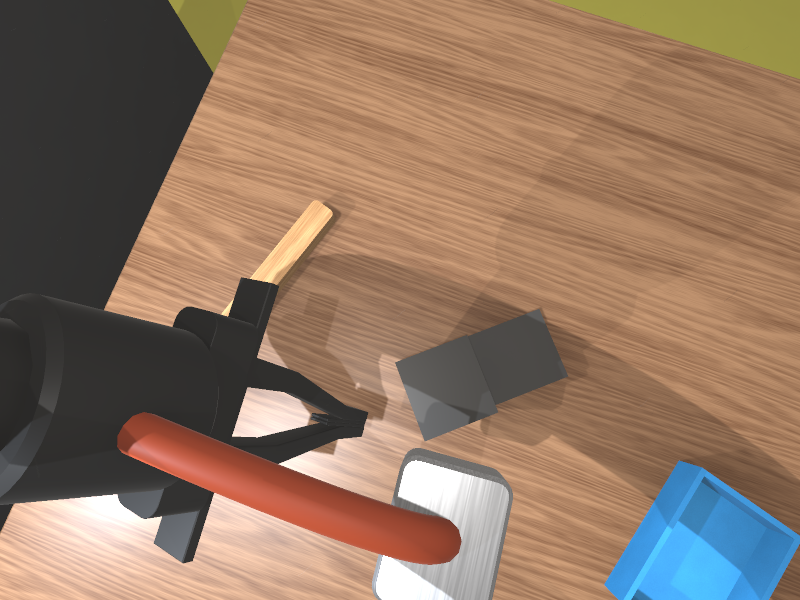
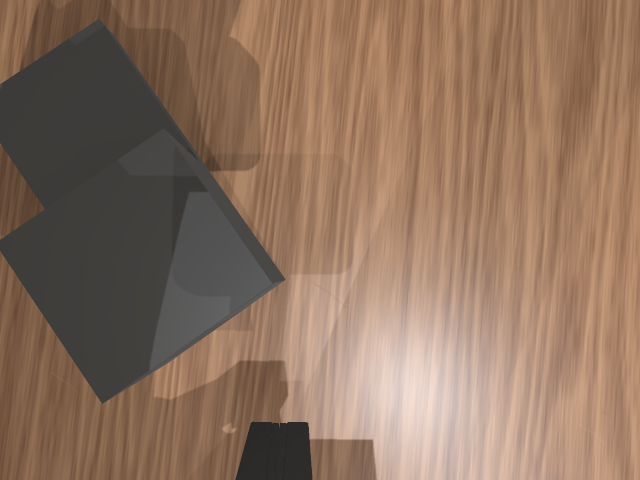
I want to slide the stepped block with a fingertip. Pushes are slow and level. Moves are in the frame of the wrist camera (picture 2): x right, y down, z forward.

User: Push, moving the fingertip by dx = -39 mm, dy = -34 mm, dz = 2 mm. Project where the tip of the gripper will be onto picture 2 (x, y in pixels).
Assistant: (149, 321)

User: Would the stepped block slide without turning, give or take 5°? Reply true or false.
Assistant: false

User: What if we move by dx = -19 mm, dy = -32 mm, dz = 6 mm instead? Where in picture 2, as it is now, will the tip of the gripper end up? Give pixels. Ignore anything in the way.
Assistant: (219, 323)
